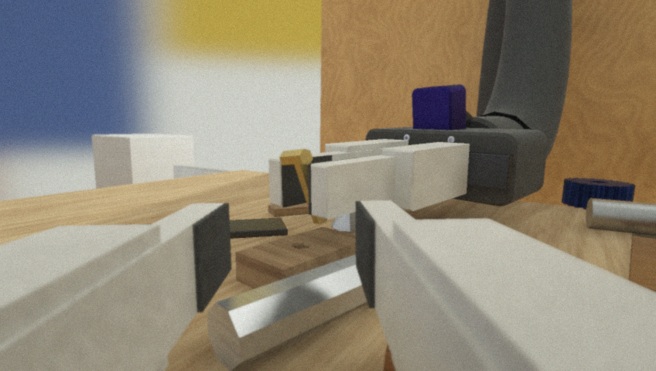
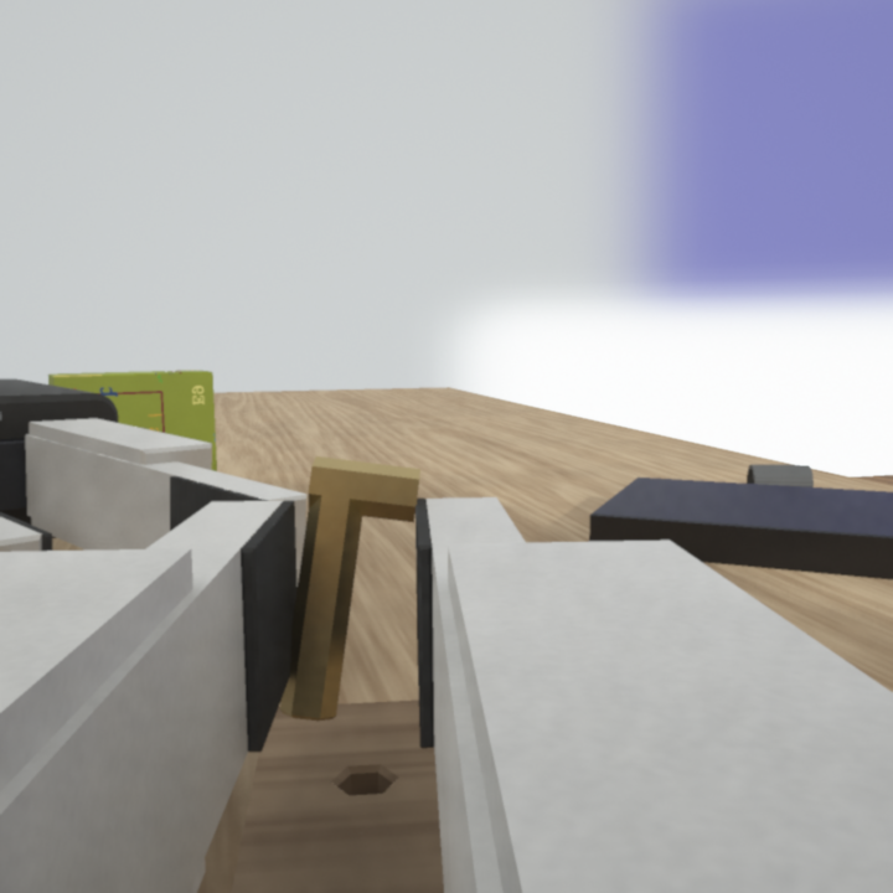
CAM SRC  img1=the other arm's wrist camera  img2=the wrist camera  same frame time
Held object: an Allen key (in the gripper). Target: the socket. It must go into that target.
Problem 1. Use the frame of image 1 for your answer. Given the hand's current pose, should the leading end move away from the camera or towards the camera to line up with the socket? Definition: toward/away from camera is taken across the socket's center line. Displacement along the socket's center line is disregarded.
away
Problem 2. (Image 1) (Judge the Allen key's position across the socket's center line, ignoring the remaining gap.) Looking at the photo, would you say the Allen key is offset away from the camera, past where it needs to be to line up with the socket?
No
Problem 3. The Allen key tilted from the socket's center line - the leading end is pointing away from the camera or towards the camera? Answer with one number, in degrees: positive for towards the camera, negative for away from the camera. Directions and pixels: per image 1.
-6
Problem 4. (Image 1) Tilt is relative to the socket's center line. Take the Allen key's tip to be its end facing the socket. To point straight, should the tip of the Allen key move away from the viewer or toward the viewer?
toward
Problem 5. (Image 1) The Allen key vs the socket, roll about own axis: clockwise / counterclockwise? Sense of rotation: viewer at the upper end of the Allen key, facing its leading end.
clockwise
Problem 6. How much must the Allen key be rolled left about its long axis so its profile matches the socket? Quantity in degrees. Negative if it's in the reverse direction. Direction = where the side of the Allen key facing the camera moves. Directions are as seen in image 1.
-4
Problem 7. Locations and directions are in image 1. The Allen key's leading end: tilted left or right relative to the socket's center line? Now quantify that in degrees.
18° right
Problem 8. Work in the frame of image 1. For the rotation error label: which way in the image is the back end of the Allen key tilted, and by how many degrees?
Left, 18°
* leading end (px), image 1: (321, 221)
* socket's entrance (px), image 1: (301, 245)
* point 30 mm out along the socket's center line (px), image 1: (301, 186)
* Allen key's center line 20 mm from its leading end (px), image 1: (309, 183)
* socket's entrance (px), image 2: (365, 779)
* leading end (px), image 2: (307, 716)
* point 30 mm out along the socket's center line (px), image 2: (361, 587)
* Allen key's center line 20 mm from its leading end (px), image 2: (326, 576)
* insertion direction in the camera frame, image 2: [0.01, 0.99, 0.14]
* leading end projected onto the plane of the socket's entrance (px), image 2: (310, 802)
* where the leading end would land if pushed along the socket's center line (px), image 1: (321, 246)
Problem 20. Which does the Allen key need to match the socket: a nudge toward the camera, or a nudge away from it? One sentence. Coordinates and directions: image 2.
It needs a nudge away from the camera.
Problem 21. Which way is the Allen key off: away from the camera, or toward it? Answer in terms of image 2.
toward
